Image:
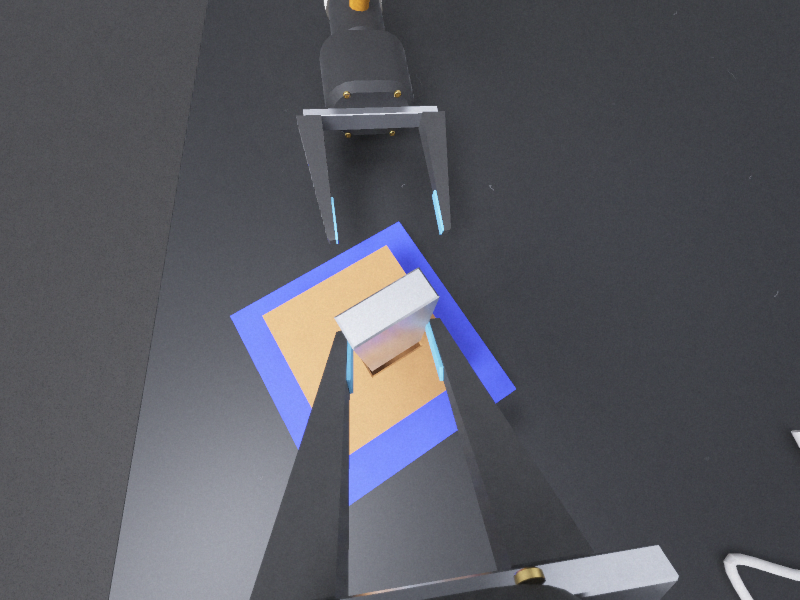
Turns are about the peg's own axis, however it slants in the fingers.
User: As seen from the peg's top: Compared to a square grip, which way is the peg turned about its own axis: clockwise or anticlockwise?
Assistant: anticlockwise

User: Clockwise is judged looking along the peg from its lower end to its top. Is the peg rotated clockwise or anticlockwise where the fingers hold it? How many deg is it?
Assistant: clockwise, 24 degrees

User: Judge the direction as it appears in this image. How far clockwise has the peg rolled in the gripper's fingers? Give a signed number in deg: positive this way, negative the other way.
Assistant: -24
